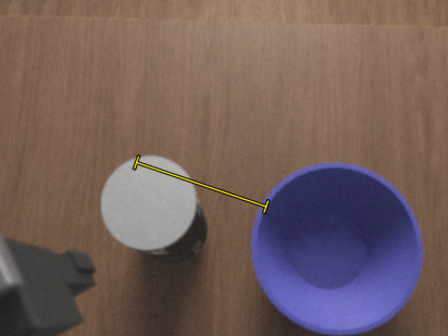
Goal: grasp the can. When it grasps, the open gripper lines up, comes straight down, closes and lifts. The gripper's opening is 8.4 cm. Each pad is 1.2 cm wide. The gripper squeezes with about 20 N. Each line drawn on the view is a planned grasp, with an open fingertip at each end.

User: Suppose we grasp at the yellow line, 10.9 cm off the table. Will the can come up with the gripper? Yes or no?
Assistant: No
